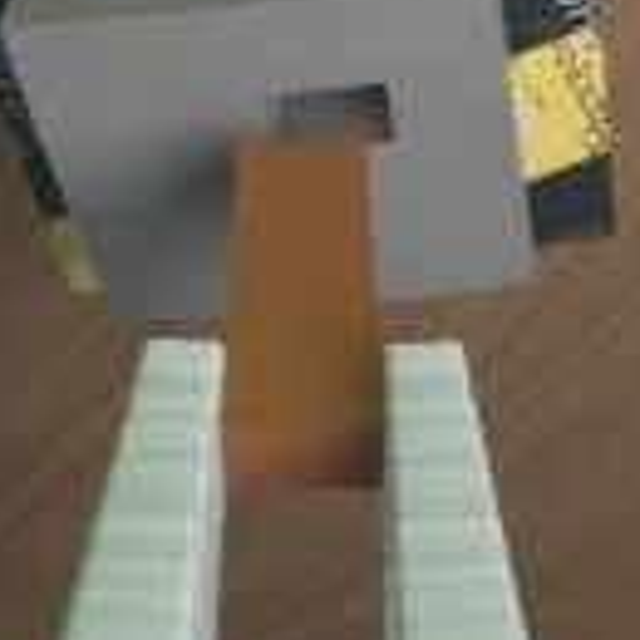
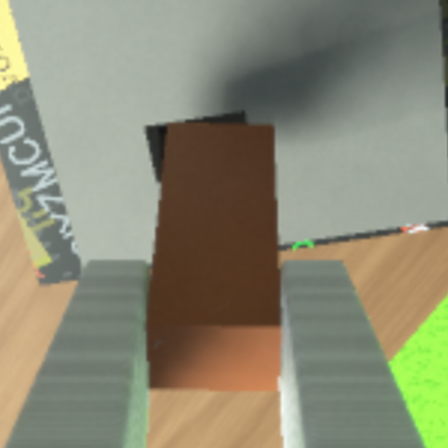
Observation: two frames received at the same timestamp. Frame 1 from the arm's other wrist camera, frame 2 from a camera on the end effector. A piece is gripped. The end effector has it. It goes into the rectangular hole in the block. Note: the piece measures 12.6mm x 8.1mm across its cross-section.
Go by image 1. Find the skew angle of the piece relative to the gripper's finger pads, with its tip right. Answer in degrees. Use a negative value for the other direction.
-1
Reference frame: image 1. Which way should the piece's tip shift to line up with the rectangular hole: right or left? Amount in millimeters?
Right, 2.5 mm
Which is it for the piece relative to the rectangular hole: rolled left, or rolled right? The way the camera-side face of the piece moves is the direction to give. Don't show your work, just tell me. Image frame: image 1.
Right
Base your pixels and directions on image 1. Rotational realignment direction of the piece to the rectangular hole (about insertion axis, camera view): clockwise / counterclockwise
counterclockwise
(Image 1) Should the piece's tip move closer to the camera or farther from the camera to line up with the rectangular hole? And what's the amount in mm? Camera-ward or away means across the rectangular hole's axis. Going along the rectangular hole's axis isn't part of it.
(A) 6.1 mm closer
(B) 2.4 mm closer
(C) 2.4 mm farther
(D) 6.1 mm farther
B
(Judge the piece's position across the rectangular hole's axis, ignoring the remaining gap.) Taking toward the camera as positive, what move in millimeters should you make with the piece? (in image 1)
2.4 mm
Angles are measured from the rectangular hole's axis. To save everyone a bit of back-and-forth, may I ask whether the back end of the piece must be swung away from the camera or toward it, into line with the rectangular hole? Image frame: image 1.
Away
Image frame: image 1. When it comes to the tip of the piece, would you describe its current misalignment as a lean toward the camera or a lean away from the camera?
Away
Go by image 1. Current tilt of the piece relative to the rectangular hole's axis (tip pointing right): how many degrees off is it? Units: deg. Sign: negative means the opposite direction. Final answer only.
-1
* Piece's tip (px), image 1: [303, 172]
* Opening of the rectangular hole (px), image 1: [329, 119]
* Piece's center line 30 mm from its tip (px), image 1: [302, 393]
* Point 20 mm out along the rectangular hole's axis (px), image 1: [326, 259]
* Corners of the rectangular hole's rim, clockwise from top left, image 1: [260, 96], [385, 81], [397, 141], [276, 155]
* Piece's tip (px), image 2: [220, 152]
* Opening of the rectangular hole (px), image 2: [200, 148]
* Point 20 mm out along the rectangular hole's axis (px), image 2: [199, 230]
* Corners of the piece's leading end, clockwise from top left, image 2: [167, 122], [273, 123], [271, 181], [169, 180]
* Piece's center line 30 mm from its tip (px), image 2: [215, 309]
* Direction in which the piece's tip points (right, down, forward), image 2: [0.03, -0.60, 0.80]
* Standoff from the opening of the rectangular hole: 5.7 mm
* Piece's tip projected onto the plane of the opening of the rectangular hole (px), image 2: [220, 131]
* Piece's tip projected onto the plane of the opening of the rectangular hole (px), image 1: [305, 135]
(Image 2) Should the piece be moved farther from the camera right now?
Yes
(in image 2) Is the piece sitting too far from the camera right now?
No
